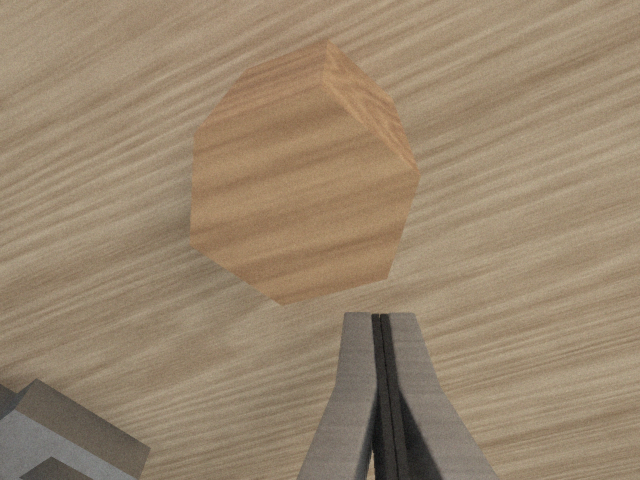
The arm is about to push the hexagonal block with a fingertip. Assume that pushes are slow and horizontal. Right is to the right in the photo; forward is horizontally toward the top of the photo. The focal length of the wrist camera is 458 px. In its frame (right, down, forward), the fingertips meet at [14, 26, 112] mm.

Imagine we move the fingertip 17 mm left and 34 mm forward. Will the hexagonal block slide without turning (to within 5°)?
No

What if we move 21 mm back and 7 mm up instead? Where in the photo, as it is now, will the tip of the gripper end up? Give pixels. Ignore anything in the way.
[373, 424]

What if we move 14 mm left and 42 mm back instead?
[321, 447]

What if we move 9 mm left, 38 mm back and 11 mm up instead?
[336, 479]

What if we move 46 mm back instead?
[367, 458]

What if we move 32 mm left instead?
[247, 342]
